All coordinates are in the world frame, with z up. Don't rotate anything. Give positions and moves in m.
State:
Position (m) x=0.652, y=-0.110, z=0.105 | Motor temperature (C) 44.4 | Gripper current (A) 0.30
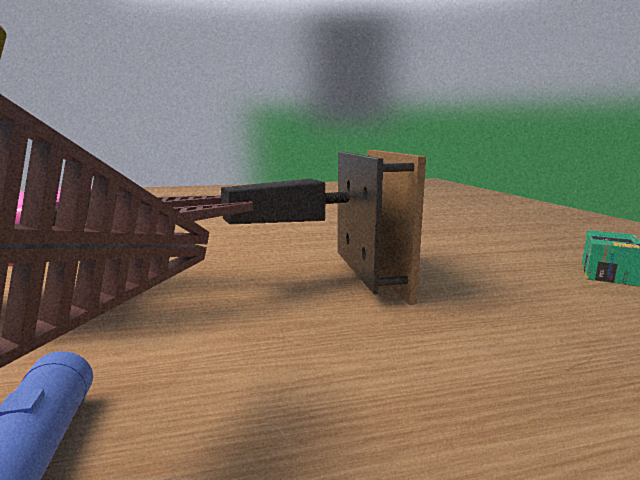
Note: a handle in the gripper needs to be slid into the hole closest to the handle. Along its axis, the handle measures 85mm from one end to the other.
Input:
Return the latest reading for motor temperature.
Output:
44.4 C
